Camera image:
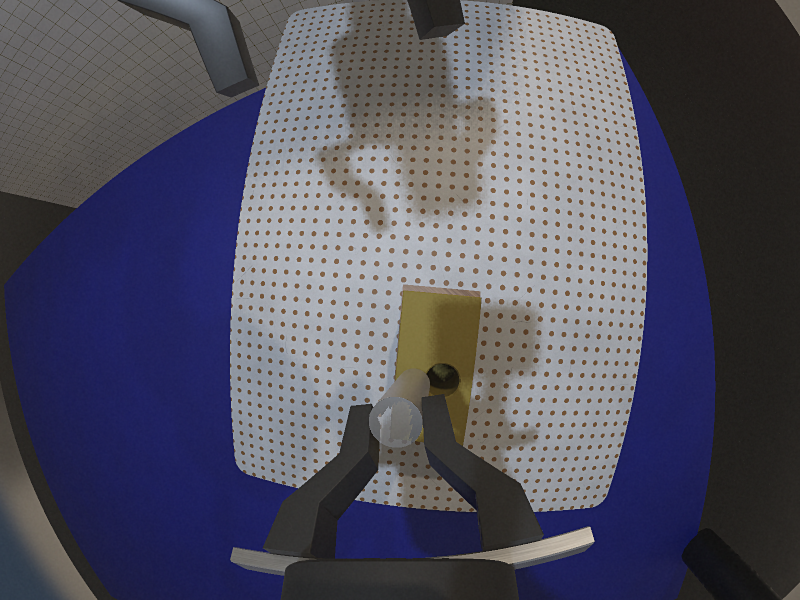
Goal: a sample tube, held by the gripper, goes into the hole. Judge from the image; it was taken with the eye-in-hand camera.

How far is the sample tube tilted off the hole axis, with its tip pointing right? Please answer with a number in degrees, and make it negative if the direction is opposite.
+0.9

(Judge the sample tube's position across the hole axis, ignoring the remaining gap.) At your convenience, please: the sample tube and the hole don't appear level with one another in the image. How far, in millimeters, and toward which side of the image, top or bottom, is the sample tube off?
Toward the bottom, 2.1 mm

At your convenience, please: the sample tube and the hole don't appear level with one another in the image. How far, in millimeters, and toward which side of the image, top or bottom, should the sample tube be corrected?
Toward the top, 2.1 mm

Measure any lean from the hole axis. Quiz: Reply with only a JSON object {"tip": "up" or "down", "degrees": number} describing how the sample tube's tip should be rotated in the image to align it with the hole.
{"tip": "up", "degrees": 4.9}

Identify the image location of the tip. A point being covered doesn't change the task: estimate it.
[413, 384]

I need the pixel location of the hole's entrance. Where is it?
[442, 381]

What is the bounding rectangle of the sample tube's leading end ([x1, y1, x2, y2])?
[399, 369, 428, 398]

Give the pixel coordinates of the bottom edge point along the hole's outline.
[441, 397]

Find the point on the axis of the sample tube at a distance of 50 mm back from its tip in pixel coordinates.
[404, 403]

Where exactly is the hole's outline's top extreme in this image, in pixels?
[442, 364]

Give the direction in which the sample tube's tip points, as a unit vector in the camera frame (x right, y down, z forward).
[0.12, 0.08, 0.99]

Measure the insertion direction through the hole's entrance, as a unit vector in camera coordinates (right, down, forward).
[0.11, -0.01, 0.99]

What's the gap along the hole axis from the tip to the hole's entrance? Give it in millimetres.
Can't tell exactly from nearly end-on: probably 0 to 15 mm. A look from the side would help.

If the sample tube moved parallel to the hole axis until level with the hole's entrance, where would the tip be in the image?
[413, 383]

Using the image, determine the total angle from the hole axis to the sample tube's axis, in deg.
5.0 deg
